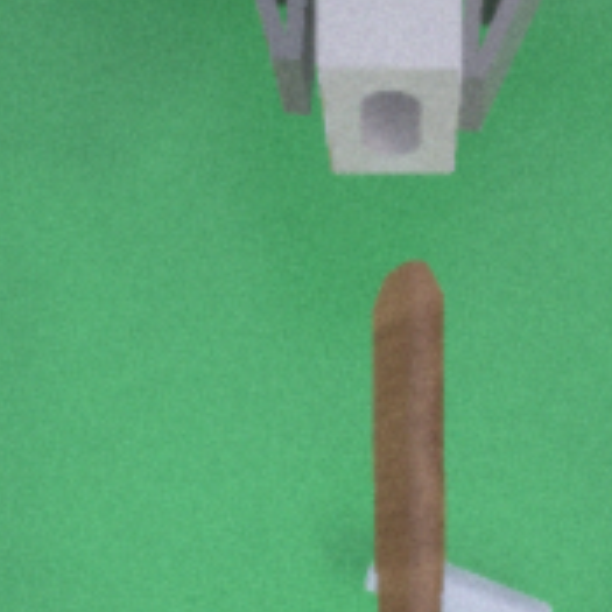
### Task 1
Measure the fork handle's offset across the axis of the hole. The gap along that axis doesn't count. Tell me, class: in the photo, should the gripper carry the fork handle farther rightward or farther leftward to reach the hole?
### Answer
It should carry it farther leftward.
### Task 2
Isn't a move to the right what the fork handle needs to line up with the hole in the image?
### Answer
No
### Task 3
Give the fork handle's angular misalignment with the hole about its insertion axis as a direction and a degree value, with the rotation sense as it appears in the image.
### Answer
clockwise 32 deg
